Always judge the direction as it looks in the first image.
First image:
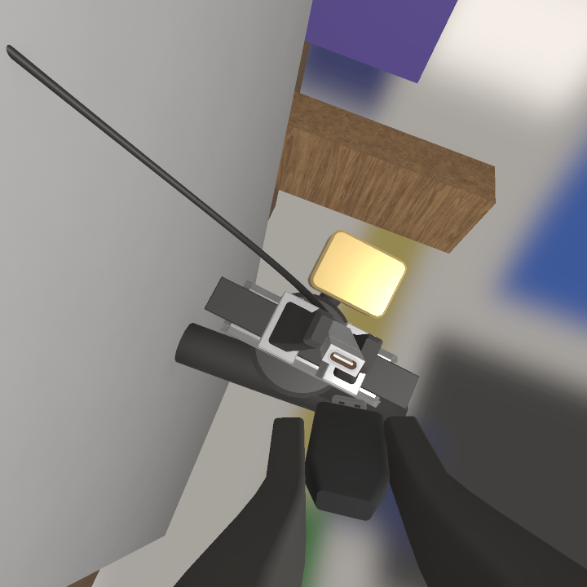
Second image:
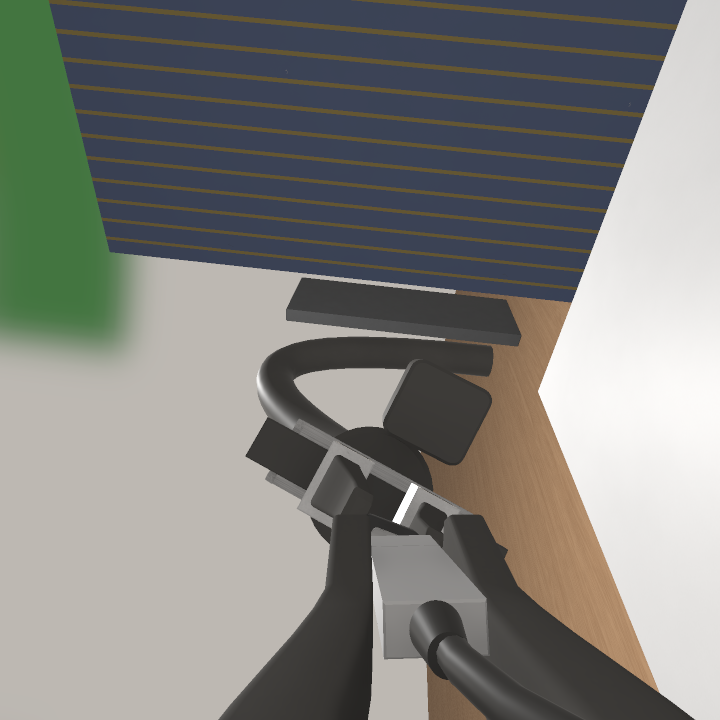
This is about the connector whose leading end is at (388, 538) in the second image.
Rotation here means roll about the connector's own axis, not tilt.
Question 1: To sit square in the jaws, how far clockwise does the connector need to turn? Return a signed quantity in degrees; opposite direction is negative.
-8.3
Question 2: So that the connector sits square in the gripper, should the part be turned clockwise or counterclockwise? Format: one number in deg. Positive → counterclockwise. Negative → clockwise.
8.3
